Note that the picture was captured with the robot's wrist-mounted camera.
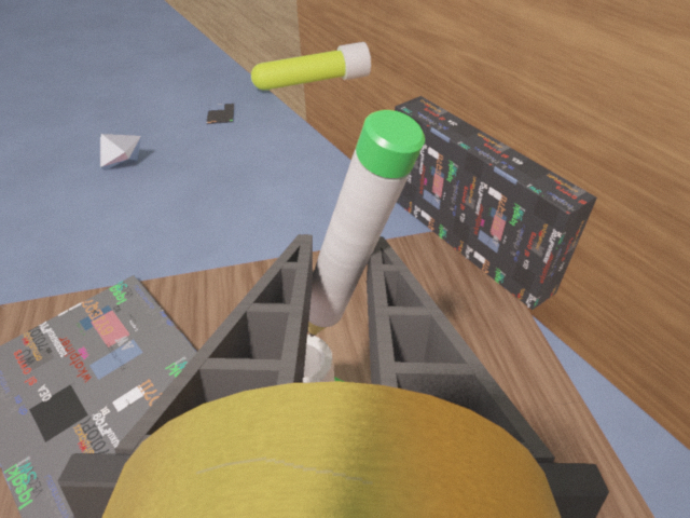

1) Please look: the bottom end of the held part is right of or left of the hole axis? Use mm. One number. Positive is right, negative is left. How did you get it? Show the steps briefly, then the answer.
Lower end at (311, 335), hole at (302, 359)
Gap along the axis ≈ 11.4 mm
Pushed straight in, it lands at (313, 353)
Its miss has a component of 12.2 px right
Scale that way ≈ 2.63 px/mm
Offset = 12.2 / 2.63 = 4.6 mm
Final answer: 4.6

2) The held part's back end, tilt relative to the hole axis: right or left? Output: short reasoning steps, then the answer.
Lower end at (311, 335)
50 mm back along its center line: (345, 252)
If it were straight, that would be at (299, 235)
The difference has a component of 42.6 px right
At about 3.41 px/mm, that's 42.6 / 3.41 = 12.5 mm
Its back end leans asin(12.5 / 50) = 14° that way, so its lower end points left
Final answer: Right

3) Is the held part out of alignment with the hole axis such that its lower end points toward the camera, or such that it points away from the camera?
Away

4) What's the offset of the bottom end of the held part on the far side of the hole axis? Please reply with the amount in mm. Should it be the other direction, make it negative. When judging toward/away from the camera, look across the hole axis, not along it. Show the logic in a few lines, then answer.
Lower end at (311, 335), hole at (302, 359)
Gap along the axis ≈ 11.4 mm
Pushed straight in, it lands at (313, 353)
Its miss has a component of 4.0 px away from the camera
Scale that way ≈ 2.2 px/mm
Offset = 4.0 / 2.2 = 1.8 mm
Final answer: 1.8
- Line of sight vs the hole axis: 34 degrees
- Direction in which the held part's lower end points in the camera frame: [-0.25, 0.59, 0.77]
